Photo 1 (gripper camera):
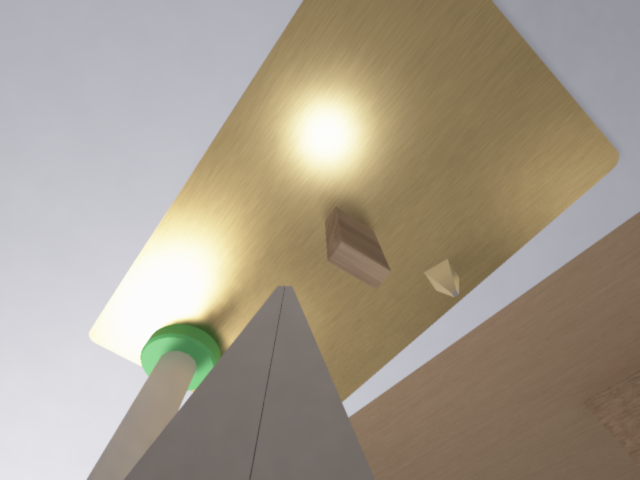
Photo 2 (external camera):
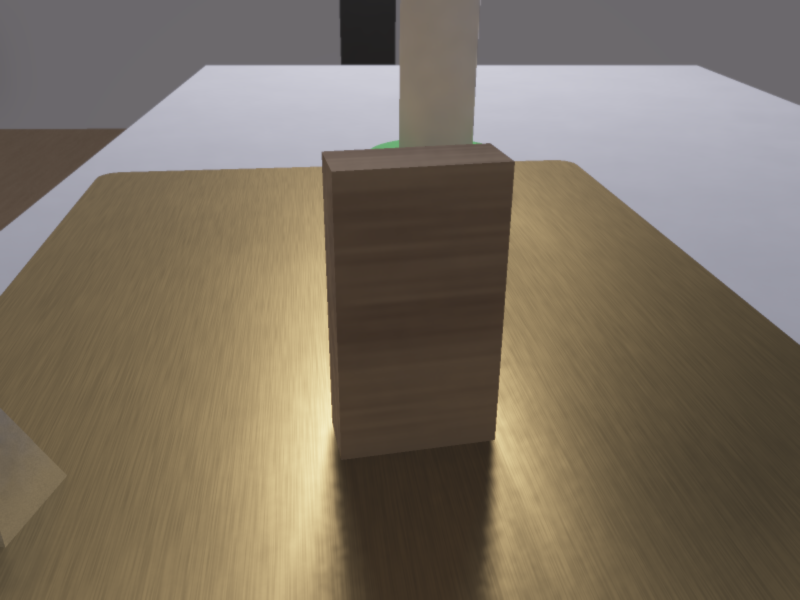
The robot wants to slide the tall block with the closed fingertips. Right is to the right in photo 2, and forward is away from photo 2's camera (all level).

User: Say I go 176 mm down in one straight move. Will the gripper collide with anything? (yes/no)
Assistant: no
